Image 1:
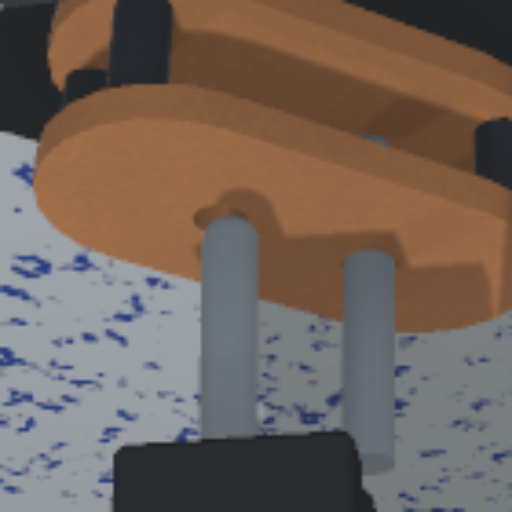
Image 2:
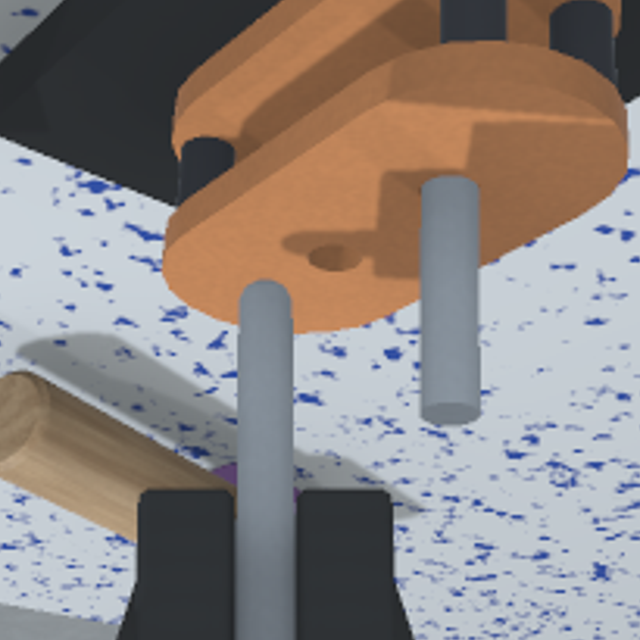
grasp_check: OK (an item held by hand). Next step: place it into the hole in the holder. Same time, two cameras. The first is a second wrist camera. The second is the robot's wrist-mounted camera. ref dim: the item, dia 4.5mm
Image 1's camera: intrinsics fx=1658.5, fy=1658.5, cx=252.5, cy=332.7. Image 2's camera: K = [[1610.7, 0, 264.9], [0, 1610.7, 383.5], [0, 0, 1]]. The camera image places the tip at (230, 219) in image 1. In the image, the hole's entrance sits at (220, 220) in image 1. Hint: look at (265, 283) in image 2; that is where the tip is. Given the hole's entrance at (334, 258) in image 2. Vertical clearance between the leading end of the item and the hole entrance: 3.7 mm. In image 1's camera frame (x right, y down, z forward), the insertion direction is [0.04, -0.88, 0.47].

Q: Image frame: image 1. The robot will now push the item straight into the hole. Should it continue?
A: No. Tilt the item's rear end 2.3° left and 2.2° toward the camera, pivoting on its tip. Move the item 0.8 mm left and 6.1 mm away from the camera. Then push it straight in.
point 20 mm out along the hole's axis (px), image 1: (208, 435)
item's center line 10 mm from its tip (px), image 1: (229, 331)
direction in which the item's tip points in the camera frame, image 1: [0.00, -0.90, 0.44]
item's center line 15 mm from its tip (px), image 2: (265, 447)
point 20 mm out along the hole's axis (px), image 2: (327, 477)
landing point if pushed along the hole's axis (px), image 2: (267, 243)
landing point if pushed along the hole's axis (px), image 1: (232, 180)

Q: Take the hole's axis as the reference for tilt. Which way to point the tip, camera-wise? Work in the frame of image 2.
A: Toward the camera.

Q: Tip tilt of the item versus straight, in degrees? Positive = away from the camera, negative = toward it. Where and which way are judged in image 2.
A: +1.8°

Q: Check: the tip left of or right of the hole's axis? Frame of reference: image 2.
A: left
